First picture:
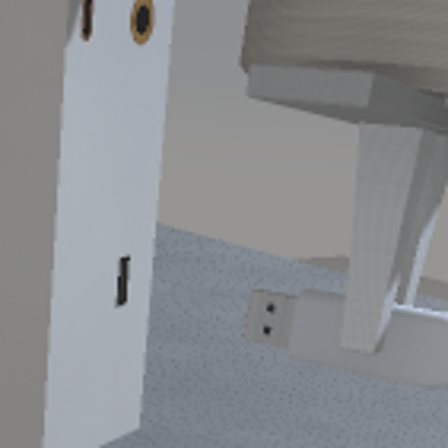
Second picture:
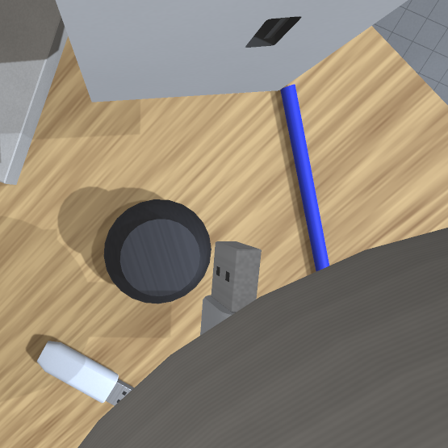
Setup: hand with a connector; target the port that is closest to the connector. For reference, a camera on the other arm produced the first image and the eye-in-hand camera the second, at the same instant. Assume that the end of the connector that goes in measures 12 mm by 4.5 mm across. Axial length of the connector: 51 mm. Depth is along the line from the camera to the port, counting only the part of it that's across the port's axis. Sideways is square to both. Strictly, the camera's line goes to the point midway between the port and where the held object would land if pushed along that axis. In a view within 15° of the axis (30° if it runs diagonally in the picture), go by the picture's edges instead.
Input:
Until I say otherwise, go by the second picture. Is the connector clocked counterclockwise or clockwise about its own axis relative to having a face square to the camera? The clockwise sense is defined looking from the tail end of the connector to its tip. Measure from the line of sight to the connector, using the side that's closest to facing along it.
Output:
Clockwise
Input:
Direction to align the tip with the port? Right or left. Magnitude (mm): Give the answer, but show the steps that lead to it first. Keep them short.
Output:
Tip at (236, 245), port at (270, 33)
Gap along the axis ≈ 36.1 mm
Pushed straight in, it lands at (250, 39)
Its miss has a component of 20.1 px left
Scale that way ≈ 6.51 px/mm
Offset = 20.1 / 6.51 = 3.1 mm
Answer: 3.1 mm right
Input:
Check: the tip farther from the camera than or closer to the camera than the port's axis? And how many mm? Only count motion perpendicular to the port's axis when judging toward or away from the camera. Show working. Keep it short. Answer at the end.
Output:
The second picture: tip at (236, 245), port at (270, 33)
The first picture: tip at (250, 314), port at (122, 281)
Let g be the gap along the axis, d the offset away from the second picture's camera, and s the offset to the right in the second picture
s ≈ -3.1 mm
In the second picture it looks 34.9 mm out along the axis: 0.95 g + 0.3 d + 0.01 s = 34.9
In the first picture it looks 2.6 mm across the axis (down is positive): 0.88 d - 0.47 s = 2.6
Solving: g = 36.4 mm, d = 1.3 mm
Answer: 1.3 mm farther
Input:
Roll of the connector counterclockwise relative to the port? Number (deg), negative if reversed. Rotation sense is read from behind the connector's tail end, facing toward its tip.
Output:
-7
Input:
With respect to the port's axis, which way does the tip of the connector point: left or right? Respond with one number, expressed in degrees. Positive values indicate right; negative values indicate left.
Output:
1
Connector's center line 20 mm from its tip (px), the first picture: (331, 330)
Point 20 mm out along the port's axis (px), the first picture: (194, 293)
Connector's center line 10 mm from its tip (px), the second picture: (232, 294)
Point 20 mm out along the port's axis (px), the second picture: (261, 156)
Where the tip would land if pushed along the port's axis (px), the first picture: (117, 291)
